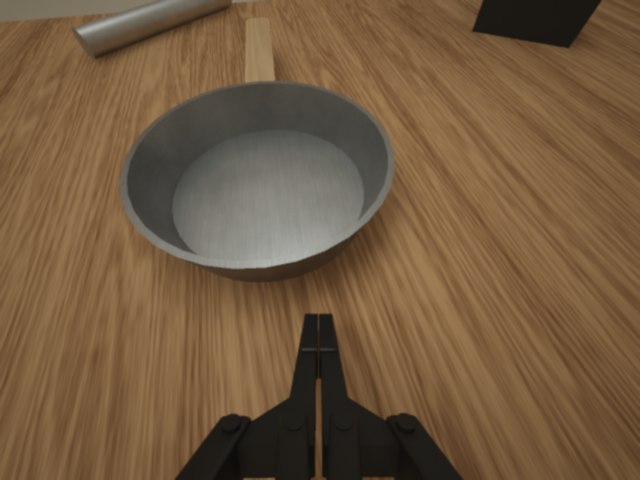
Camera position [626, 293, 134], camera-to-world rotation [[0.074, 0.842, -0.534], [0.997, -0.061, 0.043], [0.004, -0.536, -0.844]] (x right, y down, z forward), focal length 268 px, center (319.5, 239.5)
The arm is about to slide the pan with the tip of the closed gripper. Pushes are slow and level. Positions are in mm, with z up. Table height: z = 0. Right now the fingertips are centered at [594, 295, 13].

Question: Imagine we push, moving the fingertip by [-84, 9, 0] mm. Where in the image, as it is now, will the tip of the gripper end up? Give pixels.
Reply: [323, 186]

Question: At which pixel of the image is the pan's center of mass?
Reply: [267, 168]

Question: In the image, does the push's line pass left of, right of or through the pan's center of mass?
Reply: Right of it

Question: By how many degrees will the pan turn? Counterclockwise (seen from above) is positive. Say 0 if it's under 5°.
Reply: 20

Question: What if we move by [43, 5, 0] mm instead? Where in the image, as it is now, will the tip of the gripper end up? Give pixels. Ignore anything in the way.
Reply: [341, 446]

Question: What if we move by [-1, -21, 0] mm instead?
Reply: [271, 327]

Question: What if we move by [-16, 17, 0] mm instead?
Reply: [350, 288]
